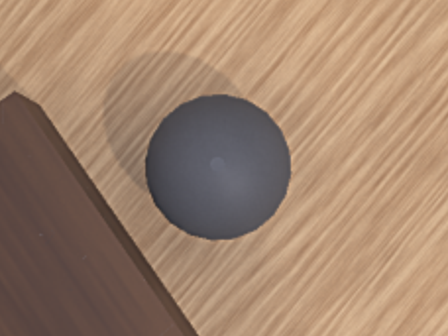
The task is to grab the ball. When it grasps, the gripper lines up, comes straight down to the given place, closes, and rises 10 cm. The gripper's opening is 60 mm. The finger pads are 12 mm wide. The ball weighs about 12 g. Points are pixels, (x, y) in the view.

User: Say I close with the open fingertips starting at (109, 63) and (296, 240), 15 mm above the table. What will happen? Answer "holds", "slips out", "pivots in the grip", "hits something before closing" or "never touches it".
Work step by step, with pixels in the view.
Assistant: Way in: clear.
The fingers overlap it by 18 mm from their tips.
Width at the pads: 33 mm
Once gripped, the pads press on it head-on.
Weight: about 12 g
Center of mass: (218, 167), 0 mm horizontally from the middle of where it's gripped
The pads can hold that.
Answer: holds
